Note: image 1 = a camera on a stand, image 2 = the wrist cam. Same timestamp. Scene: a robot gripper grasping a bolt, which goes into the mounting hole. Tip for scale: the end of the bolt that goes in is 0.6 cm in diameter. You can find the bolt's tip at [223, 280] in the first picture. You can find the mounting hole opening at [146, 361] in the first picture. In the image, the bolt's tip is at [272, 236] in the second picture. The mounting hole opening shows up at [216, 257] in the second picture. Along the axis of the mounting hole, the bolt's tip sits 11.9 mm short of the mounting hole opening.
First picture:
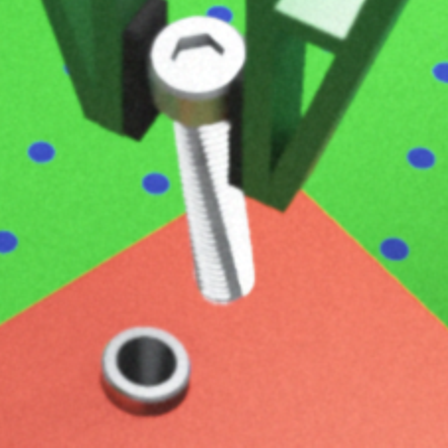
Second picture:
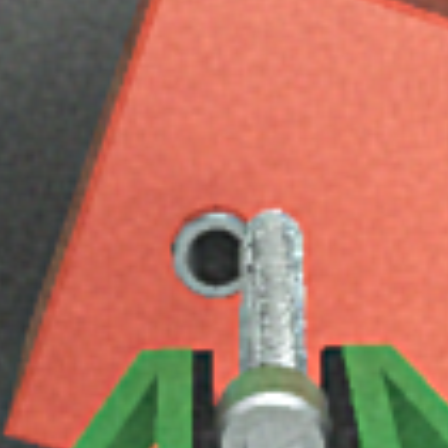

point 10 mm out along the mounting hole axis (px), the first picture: [150, 305]
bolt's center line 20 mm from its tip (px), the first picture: [211, 174]
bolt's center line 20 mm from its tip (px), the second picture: [272, 330]
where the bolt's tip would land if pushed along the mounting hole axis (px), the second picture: [265, 204]
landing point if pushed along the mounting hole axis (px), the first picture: [216, 347]
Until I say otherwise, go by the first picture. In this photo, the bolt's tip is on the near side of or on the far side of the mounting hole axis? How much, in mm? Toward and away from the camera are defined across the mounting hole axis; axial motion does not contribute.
3 mm to the far side
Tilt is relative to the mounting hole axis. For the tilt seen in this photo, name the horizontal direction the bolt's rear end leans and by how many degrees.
Left, 7°
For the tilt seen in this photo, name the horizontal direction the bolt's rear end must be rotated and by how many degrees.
Right, 7°
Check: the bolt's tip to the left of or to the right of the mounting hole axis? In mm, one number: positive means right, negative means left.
7
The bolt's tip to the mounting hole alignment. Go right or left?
left
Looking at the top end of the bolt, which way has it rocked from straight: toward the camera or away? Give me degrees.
Toward the camera, 6°
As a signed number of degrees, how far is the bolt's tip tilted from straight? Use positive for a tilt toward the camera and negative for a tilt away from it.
-6°
